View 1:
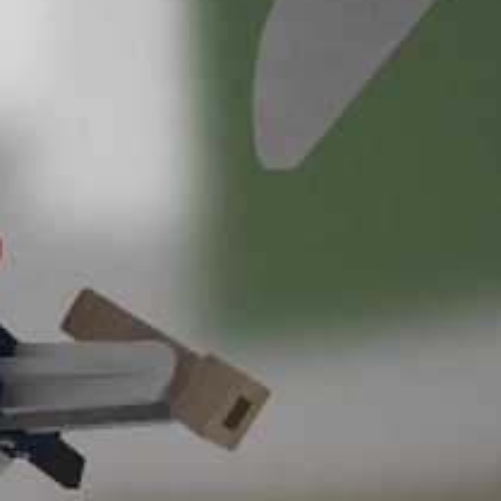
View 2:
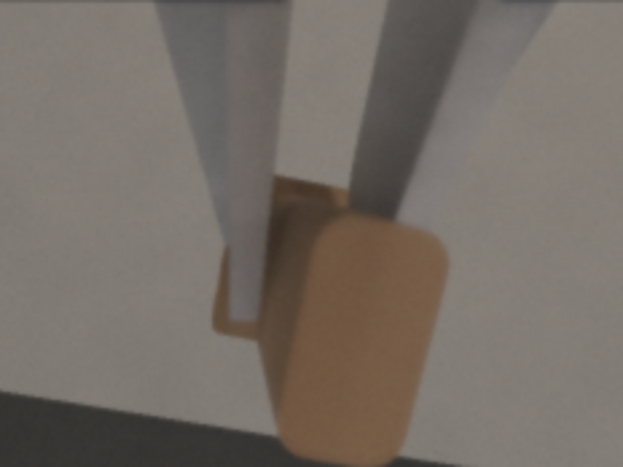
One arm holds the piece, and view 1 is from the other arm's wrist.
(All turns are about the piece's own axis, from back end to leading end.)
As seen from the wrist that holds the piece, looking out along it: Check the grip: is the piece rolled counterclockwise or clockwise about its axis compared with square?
clockwise
